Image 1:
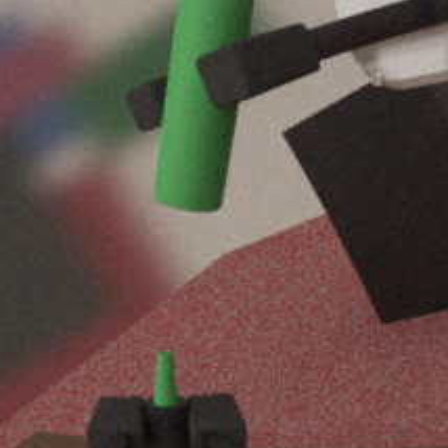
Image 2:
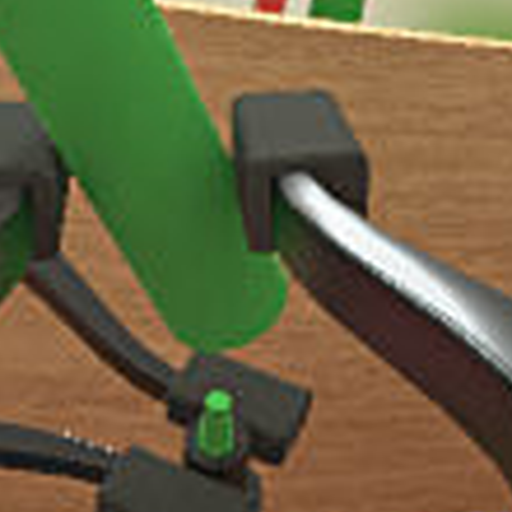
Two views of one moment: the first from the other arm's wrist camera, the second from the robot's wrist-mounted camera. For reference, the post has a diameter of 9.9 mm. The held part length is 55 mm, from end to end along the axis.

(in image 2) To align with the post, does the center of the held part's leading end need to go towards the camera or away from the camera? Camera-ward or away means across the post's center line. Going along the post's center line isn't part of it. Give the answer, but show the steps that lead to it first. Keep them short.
Image 2: leading end at (227, 301), post at (218, 400)
Image 1: leading end at (187, 201), post at (164, 352)
Let g be the gap along the axis, d the offset away from image 2's camera, and s the offset to the right in image 2
s ≈ 0.5 mm
In image 2 it looks 11.0 mm out along the axis: 0.54 g + 0.84 d = 11.0
In image 1 it looks 29.4 mm out along the axis: 0.96 g - 0.11 d + 0.25 s = 29.4
Solving: g = 29.8 mm, d = -6.1 mm
Final answer: Away
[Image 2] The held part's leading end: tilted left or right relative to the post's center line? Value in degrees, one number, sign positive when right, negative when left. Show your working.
Leading end at (227, 301)
30 mm back along its center line: (125, 116)
If it were straight, that would be at (235, 100)
The difference has a component of 109.4 px left
At about 11.02 px/mm, that's 109.4 / 11.02 = 9.9 mm
Its tail end leans asin(9.9 / 30) = 19° that way, so its leading end points right
Final answer: 19
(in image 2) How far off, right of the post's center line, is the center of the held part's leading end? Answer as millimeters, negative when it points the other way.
0.5
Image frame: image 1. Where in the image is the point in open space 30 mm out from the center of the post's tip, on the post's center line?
(161, 200)
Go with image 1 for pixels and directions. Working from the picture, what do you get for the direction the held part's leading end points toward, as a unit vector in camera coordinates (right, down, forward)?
[-0.13, 0.92, 0.37]
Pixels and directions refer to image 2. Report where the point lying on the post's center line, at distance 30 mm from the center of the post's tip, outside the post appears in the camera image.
(224, 259)
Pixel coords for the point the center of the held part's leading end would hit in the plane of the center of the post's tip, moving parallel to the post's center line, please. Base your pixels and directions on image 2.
(219, 438)
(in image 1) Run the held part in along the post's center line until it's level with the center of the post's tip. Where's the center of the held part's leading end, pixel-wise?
(189, 348)
